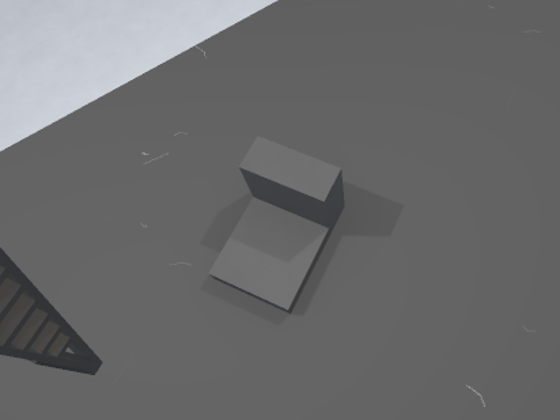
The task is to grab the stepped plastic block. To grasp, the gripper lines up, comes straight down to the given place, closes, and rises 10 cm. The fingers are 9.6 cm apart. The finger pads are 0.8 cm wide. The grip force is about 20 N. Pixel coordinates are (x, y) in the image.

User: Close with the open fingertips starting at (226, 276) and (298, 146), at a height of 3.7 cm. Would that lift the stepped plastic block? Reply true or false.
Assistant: true
